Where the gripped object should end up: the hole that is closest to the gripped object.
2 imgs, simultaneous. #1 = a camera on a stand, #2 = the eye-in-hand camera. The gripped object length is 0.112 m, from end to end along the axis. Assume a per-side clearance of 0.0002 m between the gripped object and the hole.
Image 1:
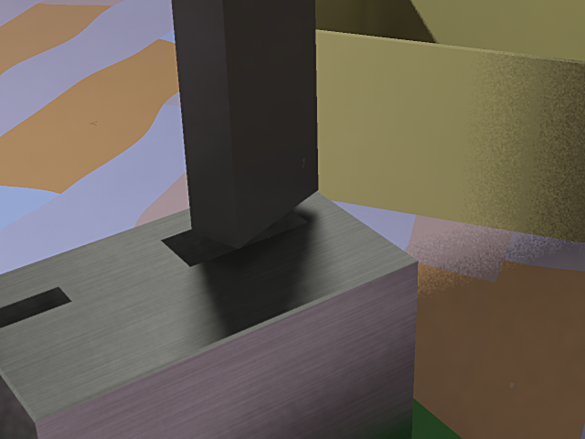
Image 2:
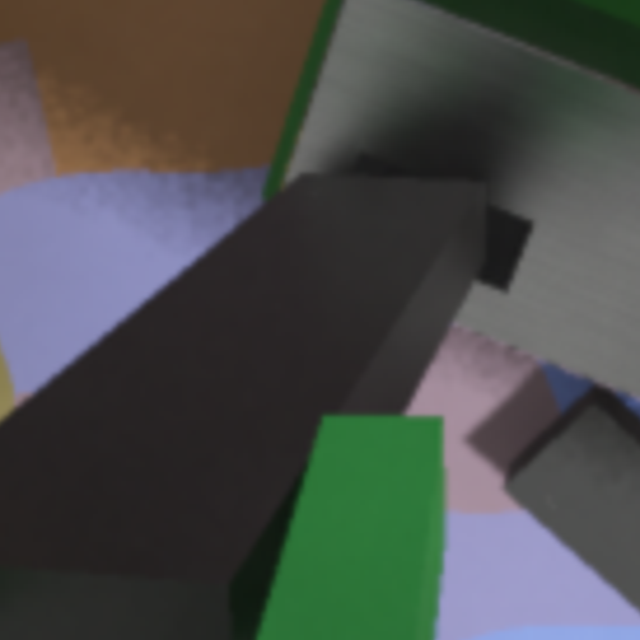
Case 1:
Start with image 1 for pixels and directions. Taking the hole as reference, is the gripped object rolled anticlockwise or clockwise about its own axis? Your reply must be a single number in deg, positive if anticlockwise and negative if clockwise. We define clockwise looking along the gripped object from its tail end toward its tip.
20
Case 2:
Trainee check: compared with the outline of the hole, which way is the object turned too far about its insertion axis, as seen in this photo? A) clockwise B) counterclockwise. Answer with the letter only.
B
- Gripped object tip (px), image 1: [256, 210]
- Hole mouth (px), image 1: [235, 231]
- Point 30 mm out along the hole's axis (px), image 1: [227, 112]
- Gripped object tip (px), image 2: [393, 216]
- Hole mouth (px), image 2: [433, 223]
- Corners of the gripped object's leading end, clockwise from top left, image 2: [299, 173], [486, 181], [486, 259], [303, 249]
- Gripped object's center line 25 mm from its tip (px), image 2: [351, 267]
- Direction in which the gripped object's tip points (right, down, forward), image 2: [0.10, -0.26, 0.96]
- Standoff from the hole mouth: 3.2 mm
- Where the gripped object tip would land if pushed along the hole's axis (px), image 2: [397, 210]
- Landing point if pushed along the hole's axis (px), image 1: [257, 221]
